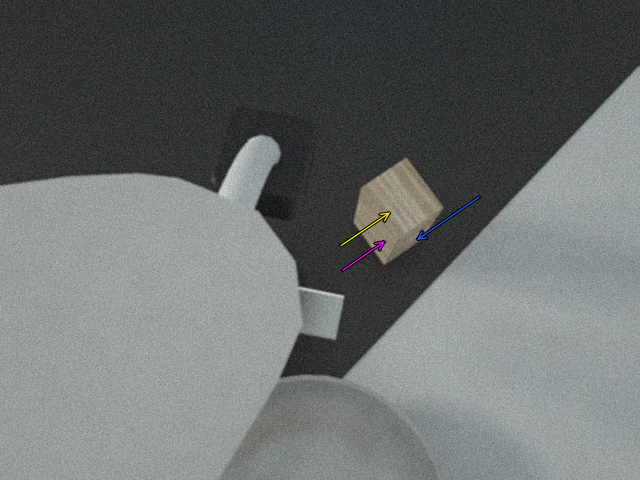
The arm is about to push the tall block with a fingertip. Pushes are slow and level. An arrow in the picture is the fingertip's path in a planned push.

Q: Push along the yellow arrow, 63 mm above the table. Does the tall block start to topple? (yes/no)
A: yes

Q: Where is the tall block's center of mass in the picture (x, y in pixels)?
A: (394, 215)
